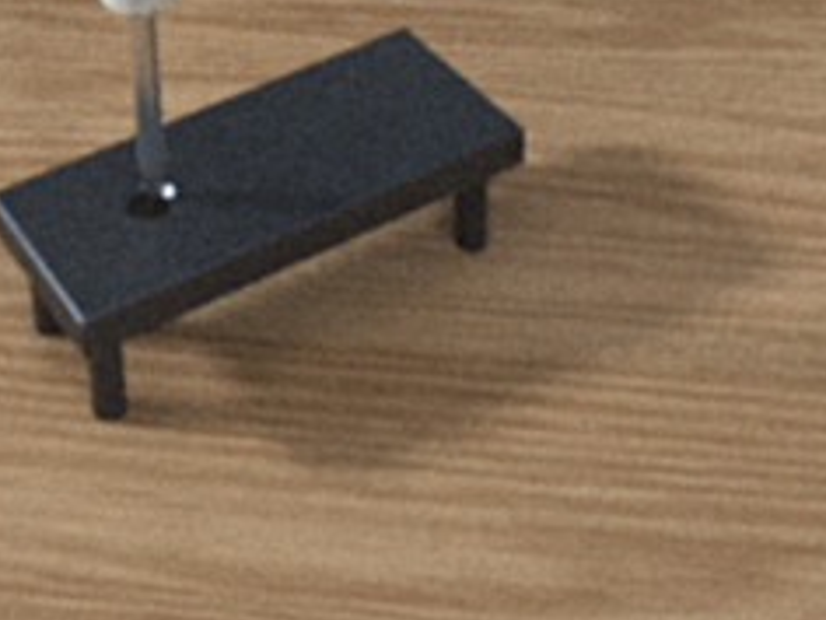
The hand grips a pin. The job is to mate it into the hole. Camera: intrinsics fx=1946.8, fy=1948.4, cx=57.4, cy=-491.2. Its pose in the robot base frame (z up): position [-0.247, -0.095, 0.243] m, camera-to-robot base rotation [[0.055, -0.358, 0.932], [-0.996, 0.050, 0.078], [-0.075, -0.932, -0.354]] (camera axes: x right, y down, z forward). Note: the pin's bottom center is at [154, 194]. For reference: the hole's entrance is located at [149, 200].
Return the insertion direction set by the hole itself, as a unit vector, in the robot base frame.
[0.00, 0.00, -1.00]
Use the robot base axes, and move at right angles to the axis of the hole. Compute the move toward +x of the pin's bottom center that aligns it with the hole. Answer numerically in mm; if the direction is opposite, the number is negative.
-1
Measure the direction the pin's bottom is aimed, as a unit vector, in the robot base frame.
[0.00, 0.00, -1.00]
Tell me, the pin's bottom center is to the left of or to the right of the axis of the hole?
Right
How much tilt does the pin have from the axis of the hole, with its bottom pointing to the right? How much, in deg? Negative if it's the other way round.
0.2
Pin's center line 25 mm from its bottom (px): [143, 45]
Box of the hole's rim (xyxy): [127, 185, 170, 215]
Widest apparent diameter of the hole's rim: 43 px
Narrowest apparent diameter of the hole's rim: 29 px
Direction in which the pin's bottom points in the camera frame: [0.08, 0.93, 0.35]
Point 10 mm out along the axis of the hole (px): [145, 141]
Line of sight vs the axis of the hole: 49.6°
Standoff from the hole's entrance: 0 mm
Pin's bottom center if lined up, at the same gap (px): [149, 199]
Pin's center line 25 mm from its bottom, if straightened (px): [143, 46]
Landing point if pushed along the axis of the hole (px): [154, 195]
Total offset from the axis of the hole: 1 mm
